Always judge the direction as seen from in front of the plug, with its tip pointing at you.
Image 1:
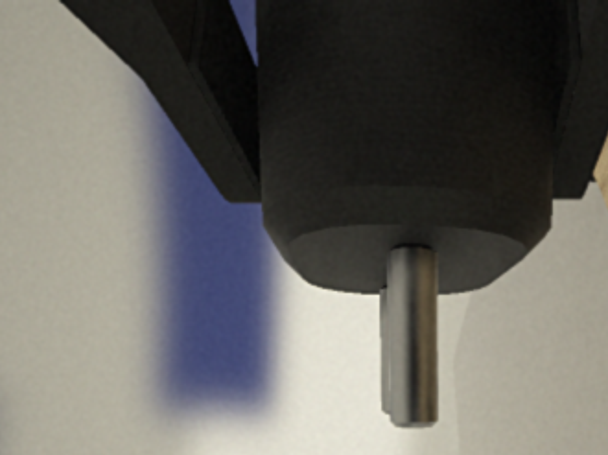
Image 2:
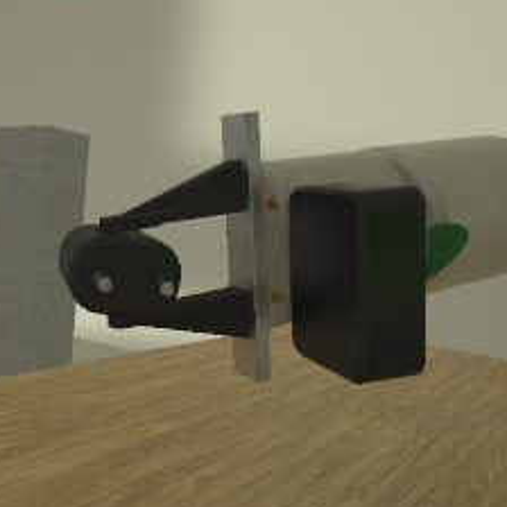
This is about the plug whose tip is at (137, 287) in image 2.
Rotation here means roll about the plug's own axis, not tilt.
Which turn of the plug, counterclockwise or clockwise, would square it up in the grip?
counterclockwise
